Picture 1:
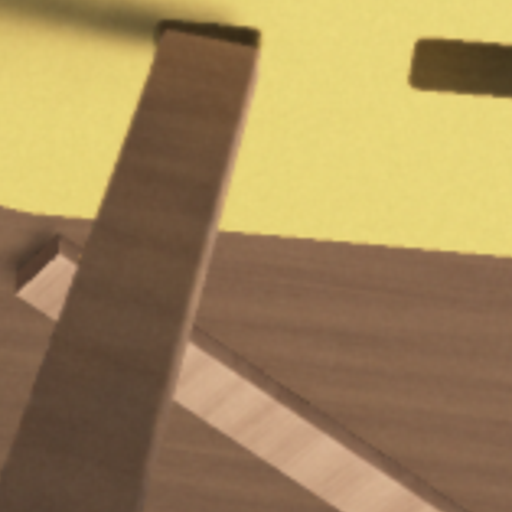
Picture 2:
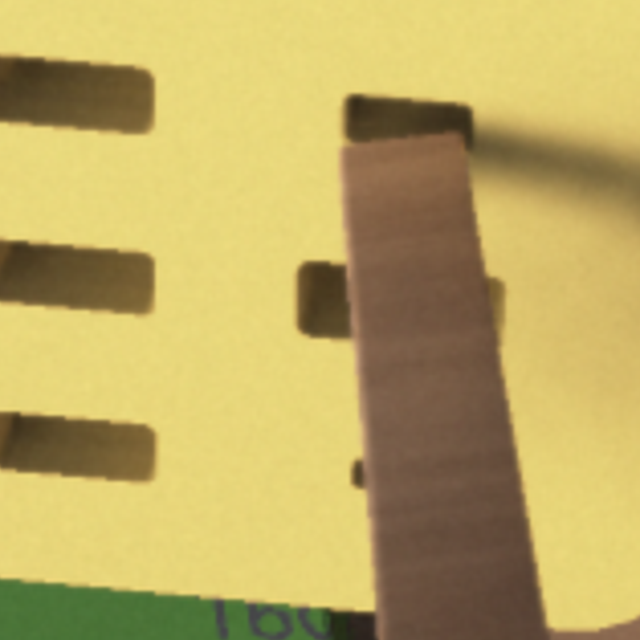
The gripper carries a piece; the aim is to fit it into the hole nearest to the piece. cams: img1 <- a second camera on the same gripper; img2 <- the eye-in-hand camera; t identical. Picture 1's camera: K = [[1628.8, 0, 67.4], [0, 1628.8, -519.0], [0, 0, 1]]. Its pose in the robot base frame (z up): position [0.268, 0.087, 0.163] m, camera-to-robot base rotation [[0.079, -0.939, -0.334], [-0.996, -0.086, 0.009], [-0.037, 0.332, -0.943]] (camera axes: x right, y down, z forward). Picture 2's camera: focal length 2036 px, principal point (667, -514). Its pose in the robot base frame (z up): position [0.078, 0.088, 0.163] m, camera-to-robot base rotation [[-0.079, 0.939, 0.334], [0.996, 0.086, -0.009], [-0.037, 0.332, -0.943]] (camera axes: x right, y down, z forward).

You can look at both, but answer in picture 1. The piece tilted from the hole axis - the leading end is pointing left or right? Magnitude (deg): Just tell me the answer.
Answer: Right, 14°
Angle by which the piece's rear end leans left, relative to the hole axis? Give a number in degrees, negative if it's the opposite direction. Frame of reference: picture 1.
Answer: 14
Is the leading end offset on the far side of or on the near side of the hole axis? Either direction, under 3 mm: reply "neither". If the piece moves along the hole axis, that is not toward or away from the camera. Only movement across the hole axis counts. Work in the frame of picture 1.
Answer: neither
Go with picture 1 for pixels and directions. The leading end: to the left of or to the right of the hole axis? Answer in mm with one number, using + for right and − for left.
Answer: 0.2
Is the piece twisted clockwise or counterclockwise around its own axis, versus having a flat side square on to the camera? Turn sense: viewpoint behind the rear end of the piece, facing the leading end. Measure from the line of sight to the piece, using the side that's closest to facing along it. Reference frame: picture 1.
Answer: Counterclockwise
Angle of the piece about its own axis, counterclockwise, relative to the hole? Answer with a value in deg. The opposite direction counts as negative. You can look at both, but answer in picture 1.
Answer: 3
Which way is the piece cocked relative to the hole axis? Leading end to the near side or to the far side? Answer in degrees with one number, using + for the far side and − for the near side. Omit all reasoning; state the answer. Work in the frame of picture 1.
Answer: 3
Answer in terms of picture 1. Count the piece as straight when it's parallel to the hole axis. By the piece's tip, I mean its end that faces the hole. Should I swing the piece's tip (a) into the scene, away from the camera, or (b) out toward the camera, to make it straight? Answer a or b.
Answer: b
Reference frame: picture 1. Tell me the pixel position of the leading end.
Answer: (210, 56)
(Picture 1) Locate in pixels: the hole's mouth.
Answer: (207, 44)
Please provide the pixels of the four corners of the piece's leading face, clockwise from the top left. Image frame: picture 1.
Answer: (163, 28), (260, 48), (258, 83), (161, 63)
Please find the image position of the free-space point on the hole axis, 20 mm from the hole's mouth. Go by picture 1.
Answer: (218, 210)
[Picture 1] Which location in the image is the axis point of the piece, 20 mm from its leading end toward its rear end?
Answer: (159, 215)
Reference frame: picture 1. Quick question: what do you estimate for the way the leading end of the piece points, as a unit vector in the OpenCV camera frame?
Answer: [0.28, -0.30, 0.91]
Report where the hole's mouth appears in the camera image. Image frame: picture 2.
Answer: (408, 125)
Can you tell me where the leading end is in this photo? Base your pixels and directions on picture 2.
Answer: (401, 160)
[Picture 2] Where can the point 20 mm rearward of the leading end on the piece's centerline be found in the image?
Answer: (428, 368)
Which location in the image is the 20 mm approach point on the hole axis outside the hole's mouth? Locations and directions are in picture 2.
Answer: (358, 323)
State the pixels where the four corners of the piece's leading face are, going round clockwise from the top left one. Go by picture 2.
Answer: (337, 145), (462, 131), (463, 174), (339, 188)
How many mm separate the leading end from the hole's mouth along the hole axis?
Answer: 2.8 mm
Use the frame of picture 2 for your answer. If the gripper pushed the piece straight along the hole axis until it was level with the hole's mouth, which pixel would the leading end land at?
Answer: (407, 135)
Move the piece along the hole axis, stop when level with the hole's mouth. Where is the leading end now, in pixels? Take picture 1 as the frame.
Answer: (209, 36)
